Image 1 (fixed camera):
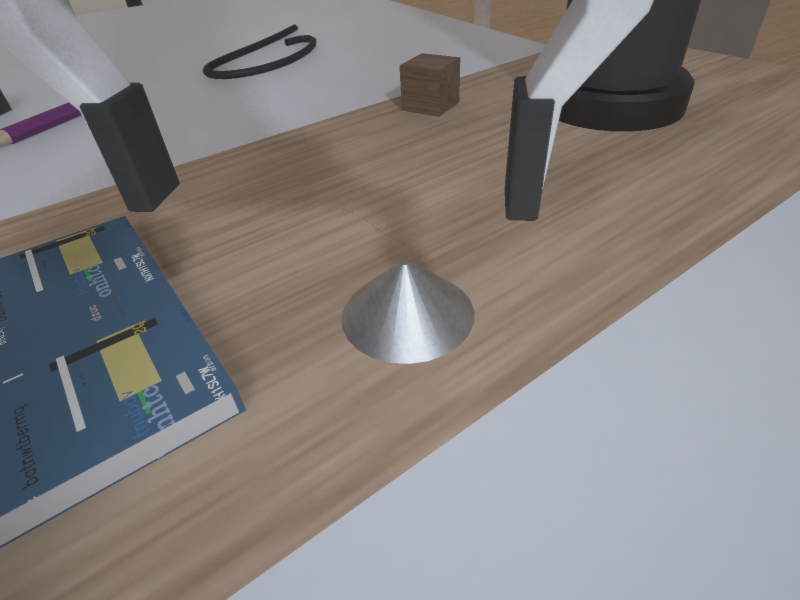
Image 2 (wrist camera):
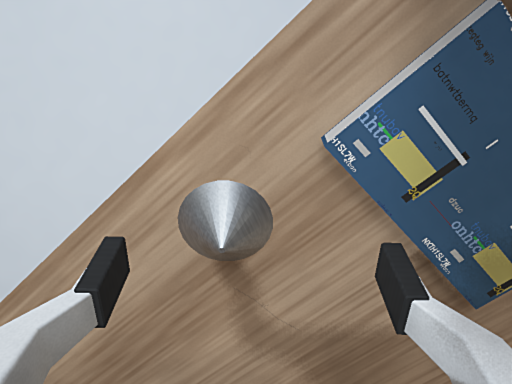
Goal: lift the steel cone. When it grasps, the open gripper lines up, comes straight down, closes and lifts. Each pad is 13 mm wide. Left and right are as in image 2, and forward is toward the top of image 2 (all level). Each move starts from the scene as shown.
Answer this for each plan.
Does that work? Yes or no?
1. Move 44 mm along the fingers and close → No
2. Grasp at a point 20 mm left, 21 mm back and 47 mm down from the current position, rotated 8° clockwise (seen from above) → No
